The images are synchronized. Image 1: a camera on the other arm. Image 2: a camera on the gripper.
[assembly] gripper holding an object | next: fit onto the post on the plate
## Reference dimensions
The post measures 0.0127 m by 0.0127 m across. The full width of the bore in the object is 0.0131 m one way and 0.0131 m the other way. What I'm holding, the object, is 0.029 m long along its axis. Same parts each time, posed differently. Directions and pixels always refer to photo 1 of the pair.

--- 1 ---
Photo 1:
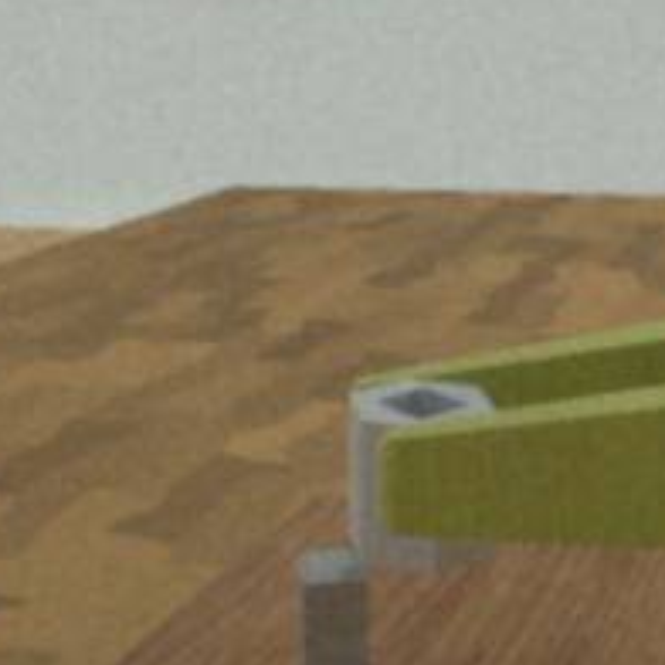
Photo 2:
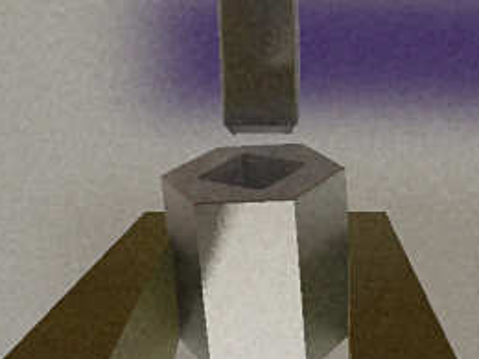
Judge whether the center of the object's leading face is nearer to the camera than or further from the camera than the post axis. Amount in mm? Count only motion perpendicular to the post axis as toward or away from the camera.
Further, 3.2 mm
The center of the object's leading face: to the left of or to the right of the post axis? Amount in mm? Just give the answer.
Right, 17.0 mm
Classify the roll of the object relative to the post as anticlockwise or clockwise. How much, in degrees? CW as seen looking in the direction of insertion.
Anticlockwise, 31°
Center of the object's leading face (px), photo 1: [417, 543]
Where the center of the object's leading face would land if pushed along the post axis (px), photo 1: [417, 551]
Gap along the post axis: 1.6 mm

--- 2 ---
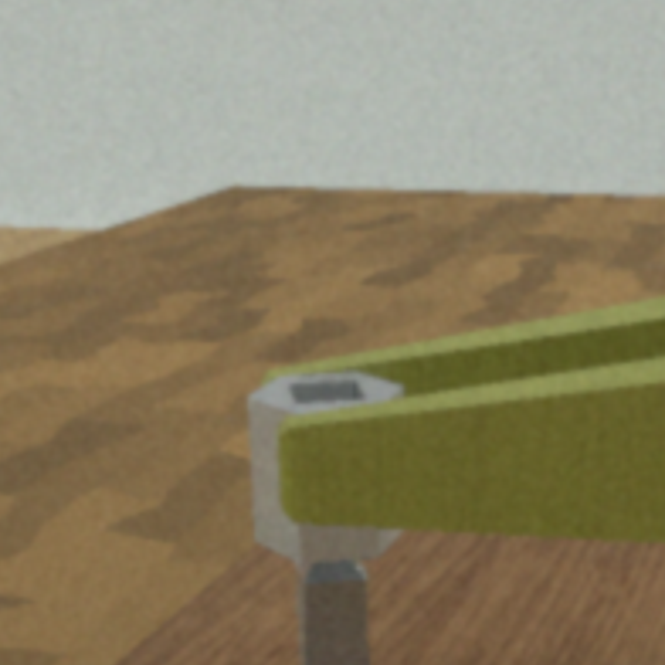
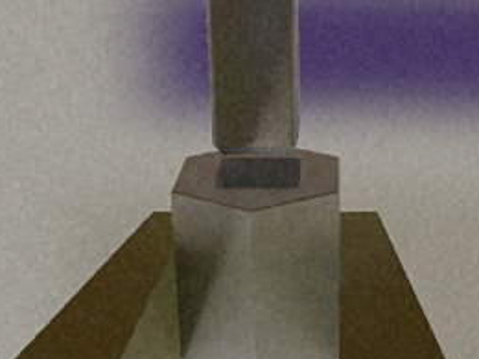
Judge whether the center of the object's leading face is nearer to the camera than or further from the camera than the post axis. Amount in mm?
0.0 mm
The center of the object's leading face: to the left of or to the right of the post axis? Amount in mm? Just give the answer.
0.0 mm
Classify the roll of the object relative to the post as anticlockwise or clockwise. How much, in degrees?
0°
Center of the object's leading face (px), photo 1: [330, 536]
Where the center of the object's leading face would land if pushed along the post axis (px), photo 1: [330, 559]
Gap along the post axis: 4.7 mm

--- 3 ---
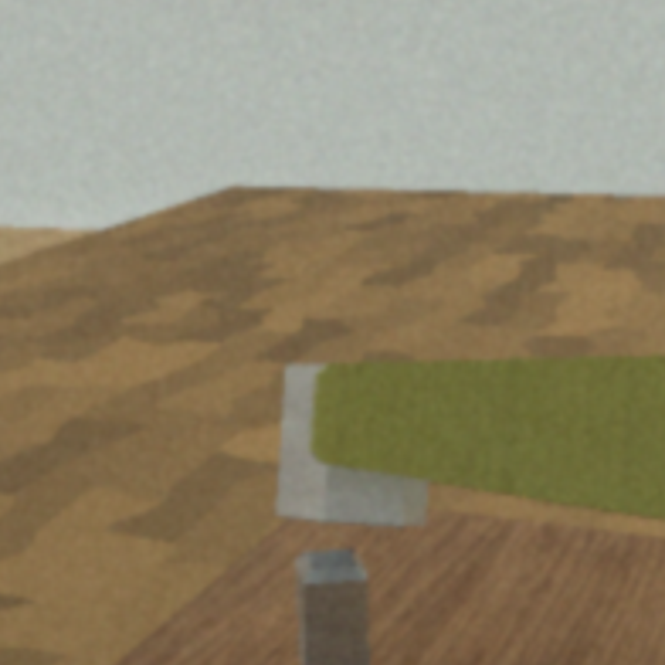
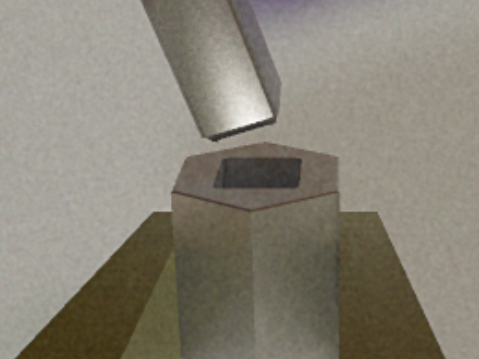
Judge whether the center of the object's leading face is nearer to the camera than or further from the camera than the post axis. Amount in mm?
Further, 1.0 mm
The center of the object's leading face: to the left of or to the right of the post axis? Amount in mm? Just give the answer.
Right, 4.1 mm
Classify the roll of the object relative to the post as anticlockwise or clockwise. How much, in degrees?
0°
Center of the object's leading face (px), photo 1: [351, 520]
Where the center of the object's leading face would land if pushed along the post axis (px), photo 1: [351, 556]
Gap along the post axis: 7.5 mm
